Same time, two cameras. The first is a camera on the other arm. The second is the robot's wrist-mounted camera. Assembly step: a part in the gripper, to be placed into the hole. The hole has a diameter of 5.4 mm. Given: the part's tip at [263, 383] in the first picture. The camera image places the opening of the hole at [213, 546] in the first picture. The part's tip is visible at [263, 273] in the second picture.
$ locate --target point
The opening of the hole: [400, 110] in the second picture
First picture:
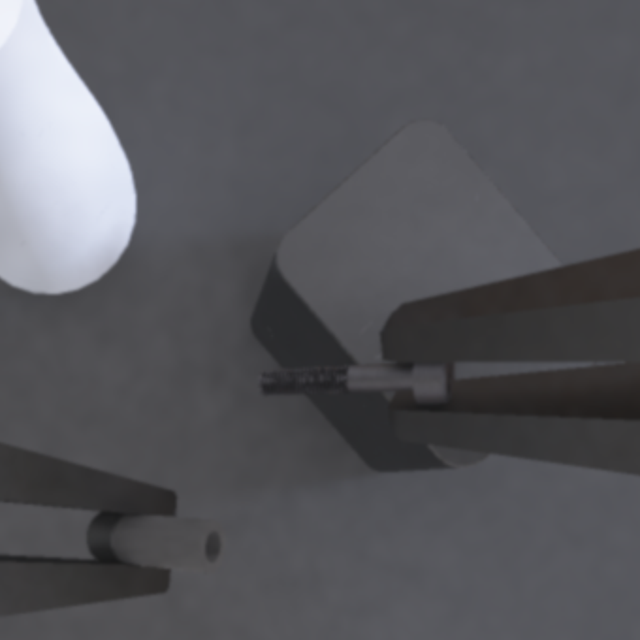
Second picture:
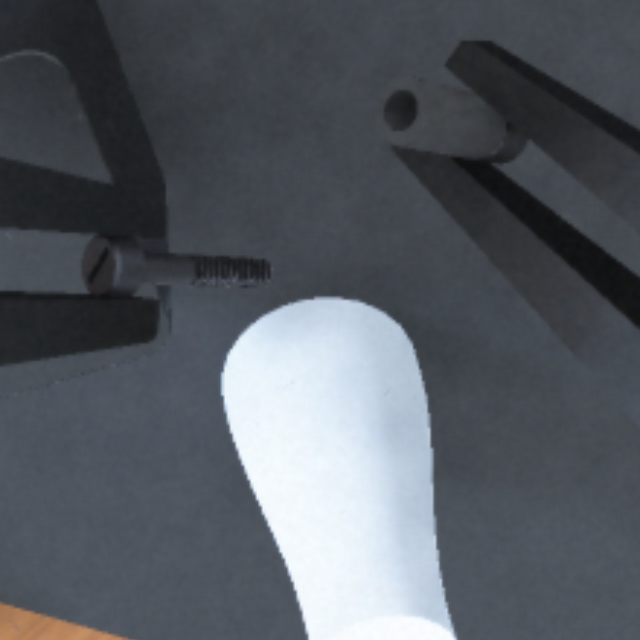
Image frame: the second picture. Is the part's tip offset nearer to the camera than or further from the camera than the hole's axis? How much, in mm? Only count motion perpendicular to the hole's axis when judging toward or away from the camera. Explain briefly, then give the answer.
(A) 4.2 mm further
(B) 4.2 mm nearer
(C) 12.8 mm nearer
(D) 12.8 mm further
The second picture: tip at [263, 273], hole at [400, 110]
The first picture: tip at [263, 383], hole at [213, 546]
Let g be the gap along the axis, d the offset away from the second picture's camera, and s the offset downward in the second picture
s ≈ 23.4 mm
In the second picture it looks 12.3 mm out along the axis: 0.62 g + 0.77 d - 0.11 s = 12.3
In the first picture it looks 5.4 mm out along the axis: 0.88 g + 0.38 d - 0.28 s = 5.4
Solving: g = 8.0 mm, d = 12.8 mm
Answer: D
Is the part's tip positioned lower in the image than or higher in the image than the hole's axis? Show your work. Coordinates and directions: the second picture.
Tip at [263, 273], hole at [400, 110]
Gap along the axis ≈ 8.3 mm
Pushed straight in, it lands at [305, 275]
Its miss has a component of 175.3 px toward the bottom of the picture
Scale that way ≈ 7.49 px/mm
Offset = 175.3 / 7.49 = 23.4 mm
Answer: lower
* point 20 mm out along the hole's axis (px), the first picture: [329, 558]
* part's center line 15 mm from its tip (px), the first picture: [359, 378]
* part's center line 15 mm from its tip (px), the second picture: [178, 269]
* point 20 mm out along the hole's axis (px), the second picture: [293, 87]
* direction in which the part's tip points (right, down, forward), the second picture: [0.76, 0.06, 0.65]
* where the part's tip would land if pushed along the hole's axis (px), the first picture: [217, 385]
